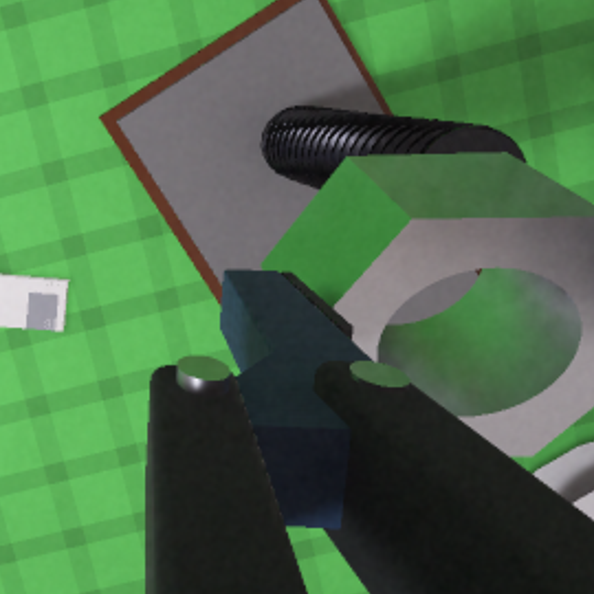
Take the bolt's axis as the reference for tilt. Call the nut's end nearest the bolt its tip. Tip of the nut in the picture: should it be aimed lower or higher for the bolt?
lower
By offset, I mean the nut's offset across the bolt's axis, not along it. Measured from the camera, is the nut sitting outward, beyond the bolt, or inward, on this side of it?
Inward
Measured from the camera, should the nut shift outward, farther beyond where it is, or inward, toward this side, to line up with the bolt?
Outward
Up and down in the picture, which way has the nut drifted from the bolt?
Down
